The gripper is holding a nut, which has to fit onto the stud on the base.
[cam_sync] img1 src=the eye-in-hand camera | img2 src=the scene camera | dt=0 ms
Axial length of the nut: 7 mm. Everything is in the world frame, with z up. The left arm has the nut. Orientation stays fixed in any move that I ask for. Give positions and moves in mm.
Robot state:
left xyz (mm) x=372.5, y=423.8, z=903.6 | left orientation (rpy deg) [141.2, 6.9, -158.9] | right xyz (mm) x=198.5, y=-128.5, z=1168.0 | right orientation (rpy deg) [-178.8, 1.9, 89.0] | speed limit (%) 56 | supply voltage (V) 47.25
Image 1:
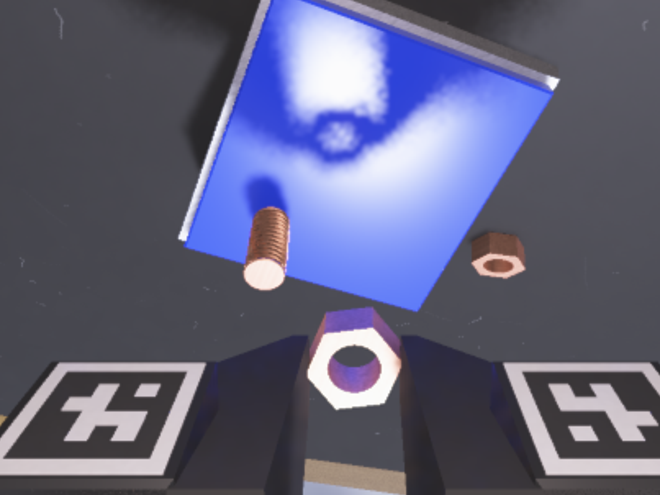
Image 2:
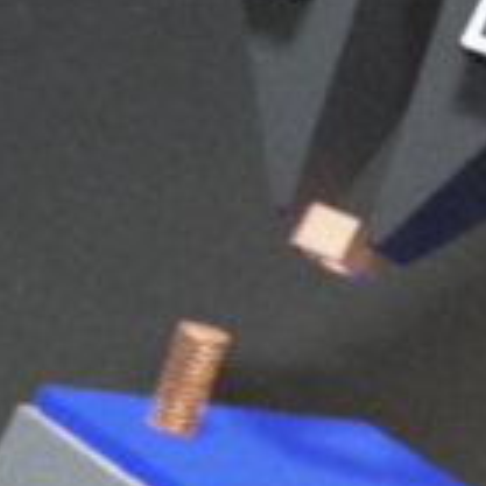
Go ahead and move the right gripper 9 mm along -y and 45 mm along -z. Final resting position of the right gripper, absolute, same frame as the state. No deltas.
x=198.5, y=-137.5, z=1123.0
